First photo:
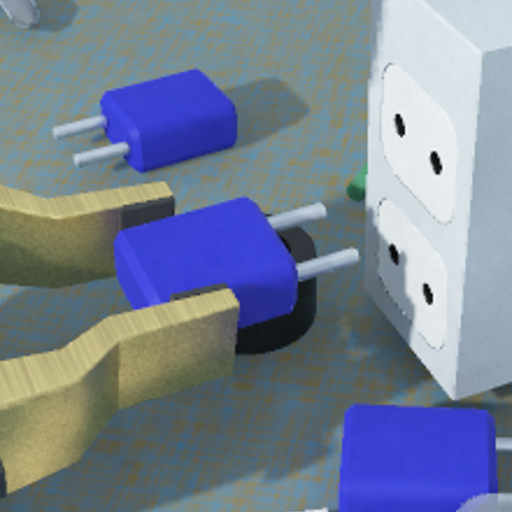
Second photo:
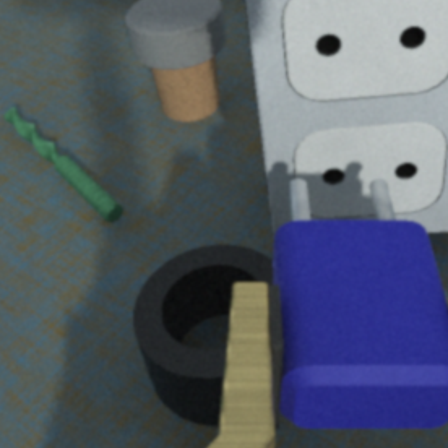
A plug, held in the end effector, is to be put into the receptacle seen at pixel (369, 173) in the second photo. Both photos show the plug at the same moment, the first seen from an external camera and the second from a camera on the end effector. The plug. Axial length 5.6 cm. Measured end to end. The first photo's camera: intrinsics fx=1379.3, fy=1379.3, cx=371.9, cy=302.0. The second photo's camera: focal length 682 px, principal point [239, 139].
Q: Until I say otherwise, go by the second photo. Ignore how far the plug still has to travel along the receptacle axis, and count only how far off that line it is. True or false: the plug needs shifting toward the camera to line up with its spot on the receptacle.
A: False
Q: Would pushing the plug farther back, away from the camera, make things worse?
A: No
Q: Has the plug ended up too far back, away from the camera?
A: No
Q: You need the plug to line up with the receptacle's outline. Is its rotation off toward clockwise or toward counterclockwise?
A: It's off toward clockwise.
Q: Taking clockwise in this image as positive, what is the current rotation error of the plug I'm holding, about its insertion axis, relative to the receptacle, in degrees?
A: +7°
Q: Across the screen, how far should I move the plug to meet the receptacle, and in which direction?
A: 8 mm to the right
